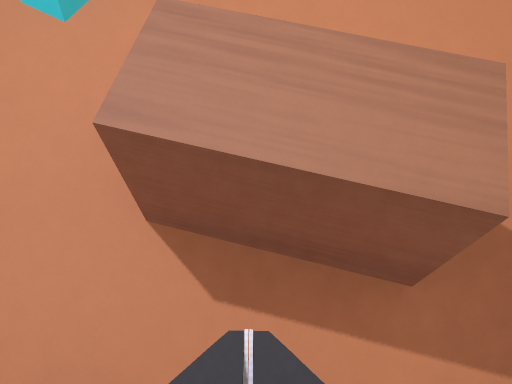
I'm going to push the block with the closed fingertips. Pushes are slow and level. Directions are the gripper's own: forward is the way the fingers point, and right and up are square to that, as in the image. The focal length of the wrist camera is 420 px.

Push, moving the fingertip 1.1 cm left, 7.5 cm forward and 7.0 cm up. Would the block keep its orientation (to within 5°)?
No
